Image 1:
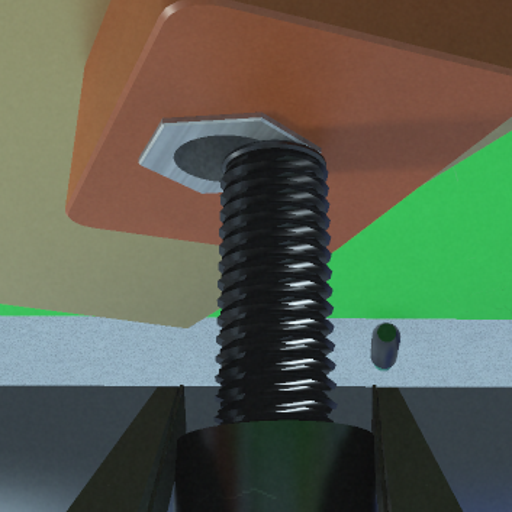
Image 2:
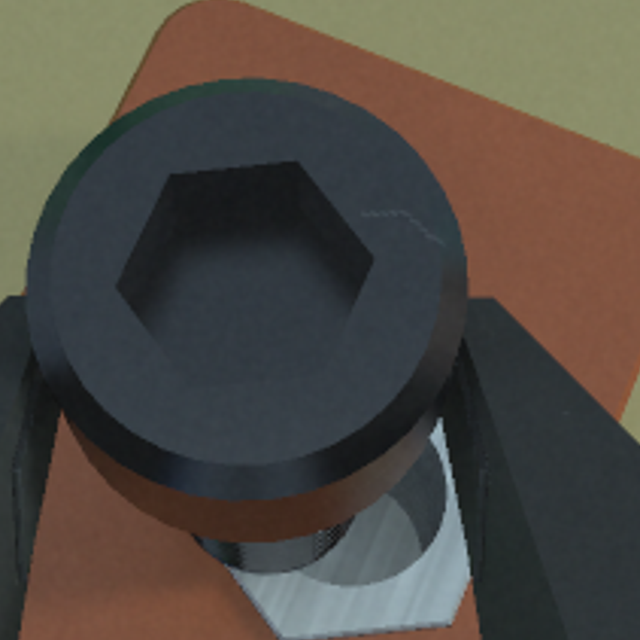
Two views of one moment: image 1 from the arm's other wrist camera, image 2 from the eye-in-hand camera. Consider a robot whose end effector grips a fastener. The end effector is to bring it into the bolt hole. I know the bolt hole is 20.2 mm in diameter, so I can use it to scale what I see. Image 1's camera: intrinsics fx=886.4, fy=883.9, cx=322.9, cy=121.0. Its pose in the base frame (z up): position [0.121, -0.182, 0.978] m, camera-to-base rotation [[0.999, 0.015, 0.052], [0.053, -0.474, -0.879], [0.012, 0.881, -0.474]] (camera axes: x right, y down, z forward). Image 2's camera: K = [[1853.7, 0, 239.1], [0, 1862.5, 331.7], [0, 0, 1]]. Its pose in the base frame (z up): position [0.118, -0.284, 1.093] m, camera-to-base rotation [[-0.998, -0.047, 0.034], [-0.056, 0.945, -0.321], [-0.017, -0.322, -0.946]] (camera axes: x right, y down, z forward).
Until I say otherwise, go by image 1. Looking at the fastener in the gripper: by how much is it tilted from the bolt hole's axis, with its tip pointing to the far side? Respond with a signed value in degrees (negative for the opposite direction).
2

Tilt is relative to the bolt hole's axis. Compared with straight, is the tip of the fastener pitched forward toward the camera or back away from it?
The tip is pitched back away from the camera.

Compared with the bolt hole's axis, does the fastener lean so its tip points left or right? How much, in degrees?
Left, 1°

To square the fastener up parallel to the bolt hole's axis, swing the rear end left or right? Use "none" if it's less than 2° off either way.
none

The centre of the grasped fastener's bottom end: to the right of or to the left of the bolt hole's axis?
Right

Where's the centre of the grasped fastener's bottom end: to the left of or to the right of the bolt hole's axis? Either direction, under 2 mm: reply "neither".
Right
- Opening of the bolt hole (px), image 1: [228, 160]
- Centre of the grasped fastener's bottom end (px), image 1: [274, 163]
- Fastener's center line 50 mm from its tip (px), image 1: [276, 445]
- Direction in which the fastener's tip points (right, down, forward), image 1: [-0.03, -0.87, 0.50]
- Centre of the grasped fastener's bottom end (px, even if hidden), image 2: [267, 482]
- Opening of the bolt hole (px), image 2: [349, 489]
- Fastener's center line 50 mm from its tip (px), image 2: [252, 342]
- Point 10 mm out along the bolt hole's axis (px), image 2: [353, 464]
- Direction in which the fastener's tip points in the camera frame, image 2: [0.04, 0.29, 0.96]
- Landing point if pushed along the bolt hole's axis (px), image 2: [267, 484]
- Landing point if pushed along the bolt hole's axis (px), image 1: [274, 160]
